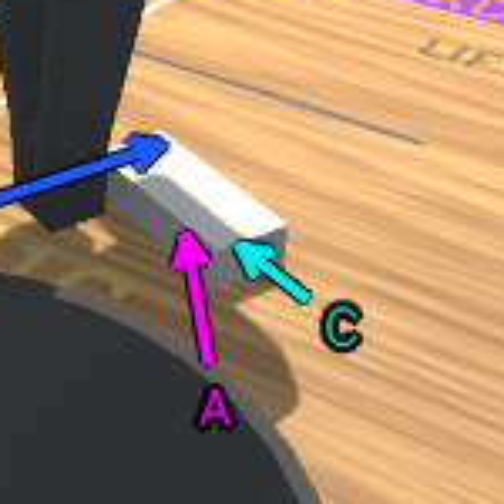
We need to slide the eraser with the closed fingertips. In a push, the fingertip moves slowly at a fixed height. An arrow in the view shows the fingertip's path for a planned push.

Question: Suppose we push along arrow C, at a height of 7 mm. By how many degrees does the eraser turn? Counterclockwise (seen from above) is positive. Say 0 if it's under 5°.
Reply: 0
